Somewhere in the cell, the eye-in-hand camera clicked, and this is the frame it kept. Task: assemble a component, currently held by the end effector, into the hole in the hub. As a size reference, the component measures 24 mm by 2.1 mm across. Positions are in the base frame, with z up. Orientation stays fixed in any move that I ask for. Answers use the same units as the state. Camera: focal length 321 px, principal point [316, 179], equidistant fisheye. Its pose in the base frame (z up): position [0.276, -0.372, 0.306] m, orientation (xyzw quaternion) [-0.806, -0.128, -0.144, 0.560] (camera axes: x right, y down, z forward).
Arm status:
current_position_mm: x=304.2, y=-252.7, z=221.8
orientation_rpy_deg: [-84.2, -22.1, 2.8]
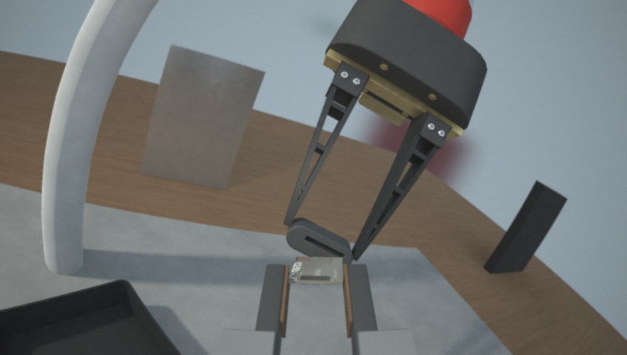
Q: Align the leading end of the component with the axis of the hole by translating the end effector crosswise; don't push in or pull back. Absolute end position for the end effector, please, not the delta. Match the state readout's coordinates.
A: x=306.5, y=-252.3, z=224.6
